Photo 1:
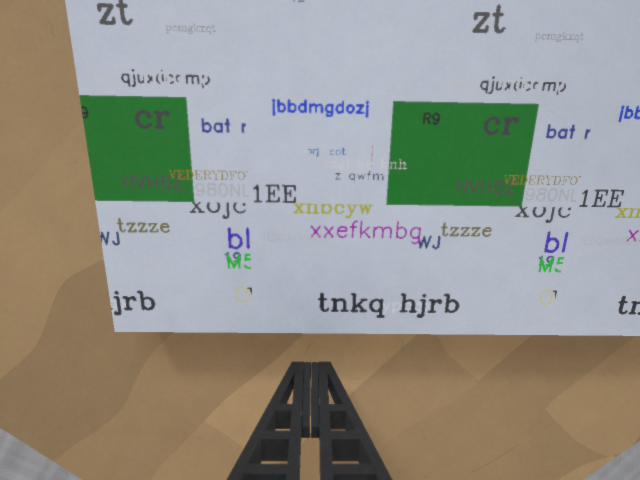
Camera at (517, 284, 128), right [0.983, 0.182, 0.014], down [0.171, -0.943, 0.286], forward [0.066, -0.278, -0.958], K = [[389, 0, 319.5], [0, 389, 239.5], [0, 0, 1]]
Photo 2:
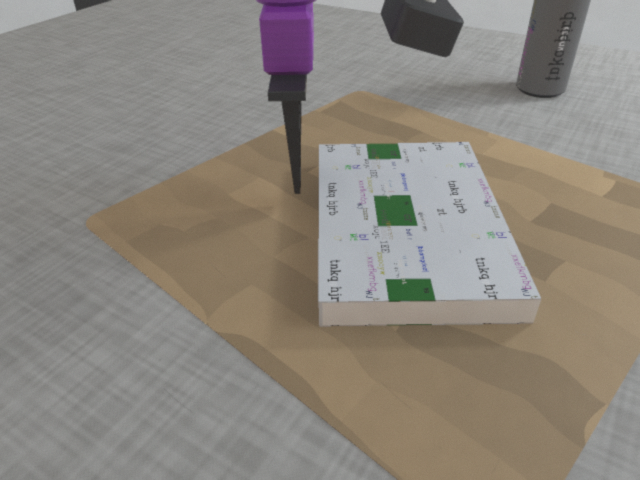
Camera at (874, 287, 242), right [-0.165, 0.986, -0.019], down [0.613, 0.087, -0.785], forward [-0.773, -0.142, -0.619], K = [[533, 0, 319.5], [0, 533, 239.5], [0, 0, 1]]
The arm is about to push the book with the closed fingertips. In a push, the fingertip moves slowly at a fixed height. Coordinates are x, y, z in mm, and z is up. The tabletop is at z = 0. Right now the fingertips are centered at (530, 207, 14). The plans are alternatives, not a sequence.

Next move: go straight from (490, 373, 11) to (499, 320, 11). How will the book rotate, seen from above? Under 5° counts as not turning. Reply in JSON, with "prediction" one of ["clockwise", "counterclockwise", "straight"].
{"prediction": "counterclockwise"}

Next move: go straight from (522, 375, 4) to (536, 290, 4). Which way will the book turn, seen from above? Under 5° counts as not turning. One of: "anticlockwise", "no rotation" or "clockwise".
anticlockwise

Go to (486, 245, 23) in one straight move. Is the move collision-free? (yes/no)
no

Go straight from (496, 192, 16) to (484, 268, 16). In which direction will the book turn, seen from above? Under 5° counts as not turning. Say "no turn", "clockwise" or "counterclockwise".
clockwise

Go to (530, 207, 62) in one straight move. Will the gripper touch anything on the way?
No.

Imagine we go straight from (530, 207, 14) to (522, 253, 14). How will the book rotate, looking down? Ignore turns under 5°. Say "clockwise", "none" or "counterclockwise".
clockwise

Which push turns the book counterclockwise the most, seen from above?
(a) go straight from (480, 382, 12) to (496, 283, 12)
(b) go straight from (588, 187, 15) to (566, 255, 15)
(a)

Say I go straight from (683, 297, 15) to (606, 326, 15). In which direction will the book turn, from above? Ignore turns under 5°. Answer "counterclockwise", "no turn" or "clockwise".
counterclockwise

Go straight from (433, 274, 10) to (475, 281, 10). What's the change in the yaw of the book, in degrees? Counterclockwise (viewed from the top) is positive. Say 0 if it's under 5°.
0

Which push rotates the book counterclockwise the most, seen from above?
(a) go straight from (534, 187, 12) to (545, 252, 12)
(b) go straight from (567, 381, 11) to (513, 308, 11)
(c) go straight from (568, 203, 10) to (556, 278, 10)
(b)
